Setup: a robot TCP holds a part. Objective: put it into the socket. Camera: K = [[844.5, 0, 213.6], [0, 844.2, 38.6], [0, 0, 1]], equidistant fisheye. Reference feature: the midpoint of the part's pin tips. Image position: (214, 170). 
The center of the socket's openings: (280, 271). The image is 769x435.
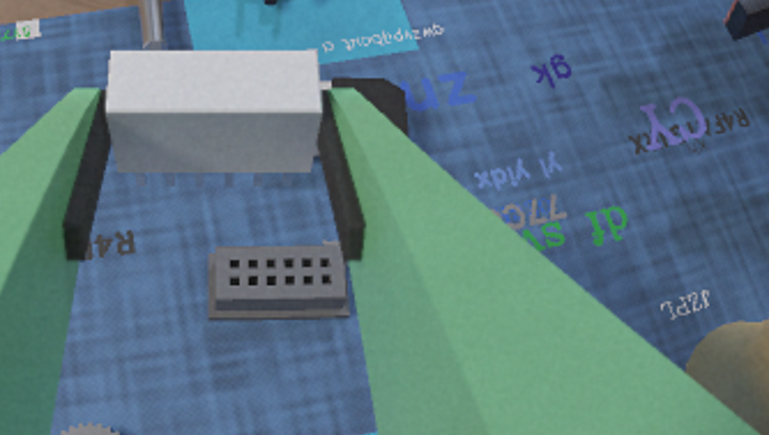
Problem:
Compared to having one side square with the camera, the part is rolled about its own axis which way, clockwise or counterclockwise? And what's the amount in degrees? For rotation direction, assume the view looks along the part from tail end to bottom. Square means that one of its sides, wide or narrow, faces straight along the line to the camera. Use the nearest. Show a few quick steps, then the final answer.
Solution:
Across its bottom, its midline runs from (138, 170) to (290, 169)
Square to the camera, that would run from (138, 170) to (290, 169)
So it's rolled about 0°
Answer: 0 degrees
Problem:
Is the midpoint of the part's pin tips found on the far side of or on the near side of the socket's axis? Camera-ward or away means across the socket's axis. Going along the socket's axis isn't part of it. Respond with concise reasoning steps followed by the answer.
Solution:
Bottom at (214, 170), socket at (280, 271)
Gap along the axis ≈ 88.9 mm
Pushed straight in, it lands at (214, 322)
Its miss has a component of 57.4 px to the near side
Scale that way ≈ 3.4 px/mm
Offset = 57.4 / 3.4 = 16.9 mm
Answer: near side
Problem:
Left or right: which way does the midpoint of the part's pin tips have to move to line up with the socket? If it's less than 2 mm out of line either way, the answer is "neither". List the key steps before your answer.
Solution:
Bottom at (214, 170), socket at (280, 271)
Gap along the axis ≈ 88.9 mm
Pushed straight in, it lands at (214, 322)
Its miss has a component of 60.4 px left
Scale that way ≈ 3.66 px/mm
Offset = 60.4 / 3.66 = 16.5 mm
Answer: right
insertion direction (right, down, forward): [0.00, 0.60, 0.80]
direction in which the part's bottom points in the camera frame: [0.00, 0.60, 0.80]
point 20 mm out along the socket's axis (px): (286, 244)
